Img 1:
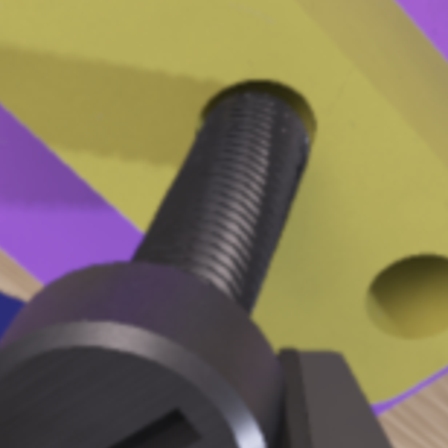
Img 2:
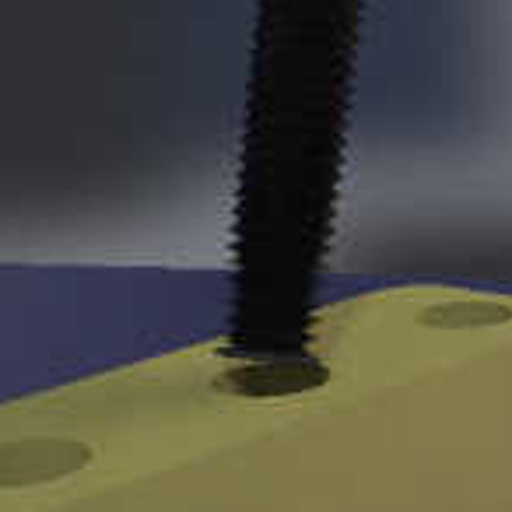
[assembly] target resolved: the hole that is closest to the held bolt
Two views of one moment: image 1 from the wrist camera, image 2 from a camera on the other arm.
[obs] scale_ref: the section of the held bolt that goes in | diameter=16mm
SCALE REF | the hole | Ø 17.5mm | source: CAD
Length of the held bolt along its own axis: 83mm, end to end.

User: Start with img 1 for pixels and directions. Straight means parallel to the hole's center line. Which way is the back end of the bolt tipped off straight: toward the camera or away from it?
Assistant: The back end is tipped toward the camera.
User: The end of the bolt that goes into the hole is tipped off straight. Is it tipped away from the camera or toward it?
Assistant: away
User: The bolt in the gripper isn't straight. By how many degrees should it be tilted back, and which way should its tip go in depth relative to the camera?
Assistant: 14.2°, tip toward the camera
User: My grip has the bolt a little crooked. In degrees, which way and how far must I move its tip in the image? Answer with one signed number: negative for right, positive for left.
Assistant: 12.8°
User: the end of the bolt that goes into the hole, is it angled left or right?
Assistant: right
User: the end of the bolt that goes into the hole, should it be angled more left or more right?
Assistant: left
